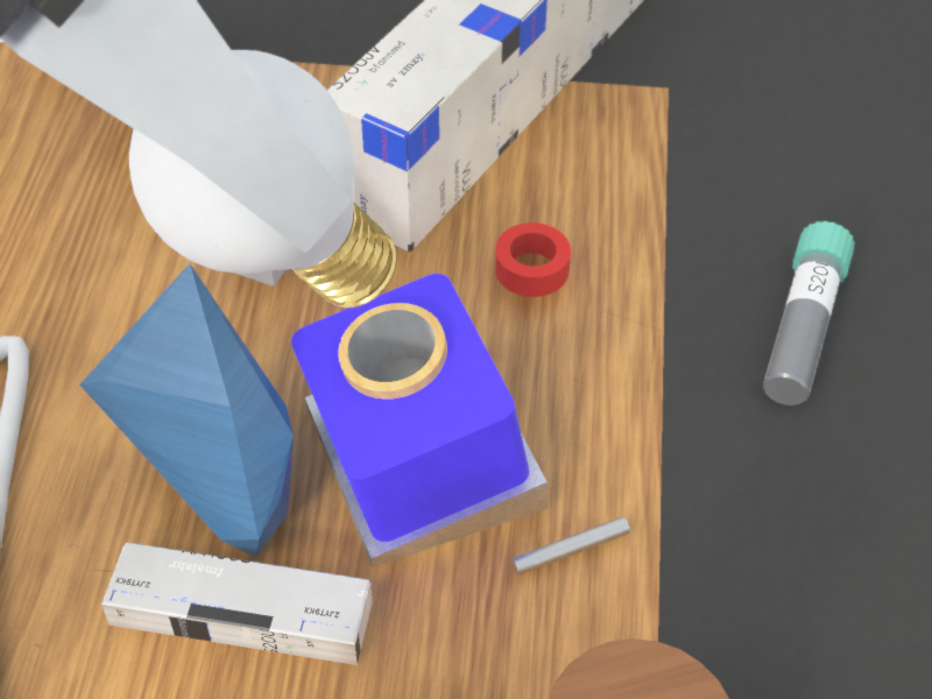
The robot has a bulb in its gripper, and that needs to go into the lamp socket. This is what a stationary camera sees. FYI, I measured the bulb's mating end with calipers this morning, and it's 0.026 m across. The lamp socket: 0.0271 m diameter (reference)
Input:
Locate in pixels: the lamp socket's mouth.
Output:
(391, 345)
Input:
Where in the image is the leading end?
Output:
(359, 270)
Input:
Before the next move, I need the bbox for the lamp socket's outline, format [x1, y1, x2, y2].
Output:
[347, 310, 435, 382]
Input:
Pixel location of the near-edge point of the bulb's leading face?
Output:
(370, 300)
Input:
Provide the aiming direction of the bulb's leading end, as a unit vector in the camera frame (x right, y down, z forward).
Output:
[0.44, 0.42, 0.79]
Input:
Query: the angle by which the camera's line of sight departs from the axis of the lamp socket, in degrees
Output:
38.0°
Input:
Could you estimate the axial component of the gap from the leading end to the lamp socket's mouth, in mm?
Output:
35 mm
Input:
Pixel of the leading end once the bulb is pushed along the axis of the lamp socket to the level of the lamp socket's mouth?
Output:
(384, 342)
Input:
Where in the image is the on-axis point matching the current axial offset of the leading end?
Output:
(367, 273)
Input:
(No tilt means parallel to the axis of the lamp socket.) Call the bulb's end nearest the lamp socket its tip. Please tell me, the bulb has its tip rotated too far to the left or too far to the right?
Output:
Too far to the right.
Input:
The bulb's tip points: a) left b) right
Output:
b
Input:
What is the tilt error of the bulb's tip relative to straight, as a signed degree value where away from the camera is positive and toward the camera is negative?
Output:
+2.3°
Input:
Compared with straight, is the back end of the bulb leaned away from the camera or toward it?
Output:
Toward the camera
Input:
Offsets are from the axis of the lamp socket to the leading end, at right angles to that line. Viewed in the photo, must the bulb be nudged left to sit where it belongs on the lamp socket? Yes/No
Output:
No
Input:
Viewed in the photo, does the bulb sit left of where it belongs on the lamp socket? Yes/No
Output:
Yes
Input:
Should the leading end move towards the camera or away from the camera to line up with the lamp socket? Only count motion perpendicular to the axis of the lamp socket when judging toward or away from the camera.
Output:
towards
